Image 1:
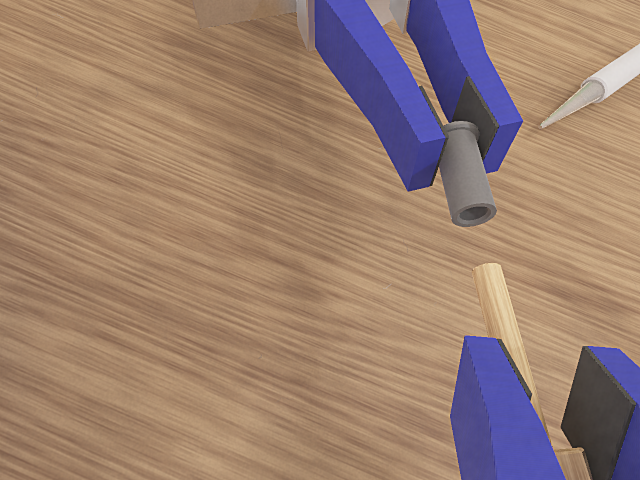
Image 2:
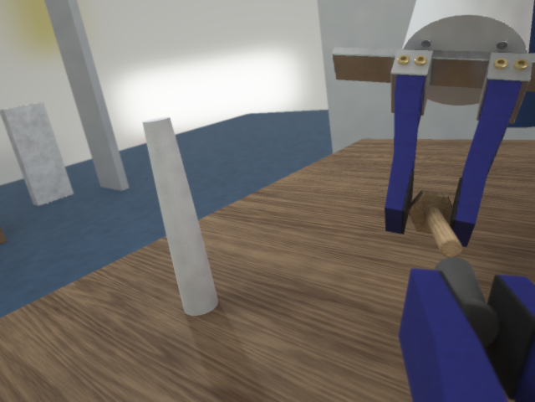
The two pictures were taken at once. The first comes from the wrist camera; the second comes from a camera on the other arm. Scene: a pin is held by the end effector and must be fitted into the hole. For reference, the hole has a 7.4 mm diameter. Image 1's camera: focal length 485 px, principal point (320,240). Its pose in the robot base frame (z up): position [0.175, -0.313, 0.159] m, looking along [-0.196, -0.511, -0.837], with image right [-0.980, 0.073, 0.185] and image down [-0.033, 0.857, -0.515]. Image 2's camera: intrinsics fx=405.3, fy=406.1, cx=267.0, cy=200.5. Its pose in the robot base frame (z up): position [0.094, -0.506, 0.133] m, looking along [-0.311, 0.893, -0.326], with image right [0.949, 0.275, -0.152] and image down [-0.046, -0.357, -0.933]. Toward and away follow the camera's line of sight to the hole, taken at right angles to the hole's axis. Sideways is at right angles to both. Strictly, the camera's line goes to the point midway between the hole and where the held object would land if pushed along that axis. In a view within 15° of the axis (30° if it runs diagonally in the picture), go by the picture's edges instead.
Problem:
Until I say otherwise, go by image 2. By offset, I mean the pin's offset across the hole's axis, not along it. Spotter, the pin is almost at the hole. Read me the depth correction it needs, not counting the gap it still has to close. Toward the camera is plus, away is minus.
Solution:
-1 mm
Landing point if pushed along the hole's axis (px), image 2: (457,271)
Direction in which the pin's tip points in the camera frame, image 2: [-0.23, 0.25, -0.94]
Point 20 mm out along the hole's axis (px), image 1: (491,283)
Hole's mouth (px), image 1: (473,215)
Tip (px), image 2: (451,248)
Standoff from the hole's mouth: 16 mm
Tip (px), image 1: (485,267)

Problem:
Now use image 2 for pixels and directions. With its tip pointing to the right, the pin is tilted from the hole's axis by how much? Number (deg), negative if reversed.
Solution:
+4.7

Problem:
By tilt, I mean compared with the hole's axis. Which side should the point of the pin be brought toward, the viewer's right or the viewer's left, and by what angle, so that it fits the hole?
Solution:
The viewer's left, 4.7°
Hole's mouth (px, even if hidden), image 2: (453,273)
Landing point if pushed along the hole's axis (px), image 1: (471,213)
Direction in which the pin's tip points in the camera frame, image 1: [-0.12, -0.91, 0.40]
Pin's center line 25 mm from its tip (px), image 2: (439,226)

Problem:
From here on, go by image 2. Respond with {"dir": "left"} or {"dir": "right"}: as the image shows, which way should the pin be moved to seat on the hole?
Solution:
{"dir": "left"}

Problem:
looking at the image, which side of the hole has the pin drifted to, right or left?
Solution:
right

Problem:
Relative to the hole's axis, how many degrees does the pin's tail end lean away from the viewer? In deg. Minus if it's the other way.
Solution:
+3.9
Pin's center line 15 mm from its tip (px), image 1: (501,325)
